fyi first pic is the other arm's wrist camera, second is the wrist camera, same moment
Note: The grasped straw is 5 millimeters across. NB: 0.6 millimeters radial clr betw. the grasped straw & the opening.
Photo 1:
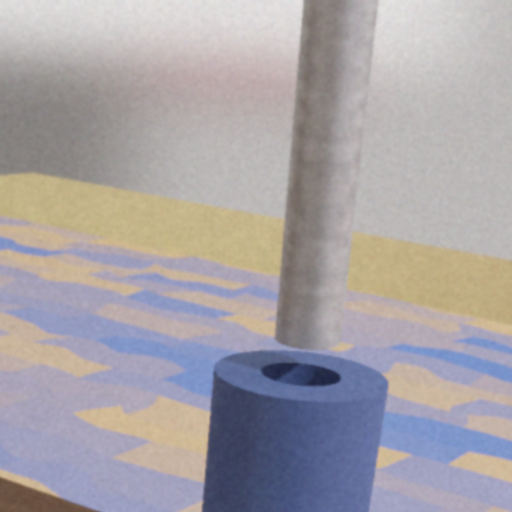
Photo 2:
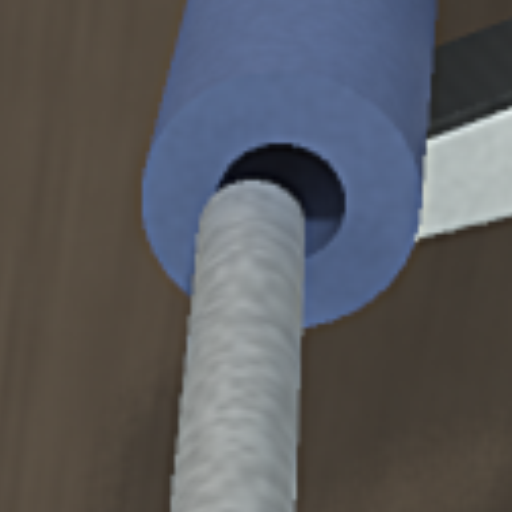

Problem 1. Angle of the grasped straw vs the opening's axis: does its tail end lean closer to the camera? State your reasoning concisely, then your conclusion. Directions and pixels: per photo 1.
If it were straight, the grasped straw would be seen about 76° from end-on
It's seen about 73° from end-on
Its tail end leans 76 - 73 = 3° closer to the camera, so its tip points farther from the camera
Final answer: yes
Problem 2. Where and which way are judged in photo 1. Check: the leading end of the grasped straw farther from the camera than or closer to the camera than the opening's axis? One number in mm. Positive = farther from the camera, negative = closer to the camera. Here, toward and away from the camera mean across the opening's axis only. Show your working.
Photo 1: tip at (307, 339), opening at (300, 374)
Photo 2: tip at (252, 229), opening at (280, 203)
Let g be the gap along the axis, d the offset away from photo 1's camera, and s the offset to the right in photo 1
s ≈ 0.2 mm
In photo 1 it looks 2.6 mm out along the axis: 0.96 g + 0.28 d = 2.6
In photo 2 it looks -1.1 mm across the axis (right is positive): -0.9 d - 0.44 s = -1.1
Solving: g = 2.4 mm, d = 1.1 mm
Final answer: 1.1
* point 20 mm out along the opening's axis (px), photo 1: (335, 90)
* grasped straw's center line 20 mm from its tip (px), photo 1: (335, 52)
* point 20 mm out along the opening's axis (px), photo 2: (246, 414)
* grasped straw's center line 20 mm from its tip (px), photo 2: (236, 450)
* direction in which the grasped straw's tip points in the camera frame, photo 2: [0.12, -0.58, 0.81]
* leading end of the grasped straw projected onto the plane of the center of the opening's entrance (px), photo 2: (256, 206)
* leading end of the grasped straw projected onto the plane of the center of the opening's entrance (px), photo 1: (303, 370)
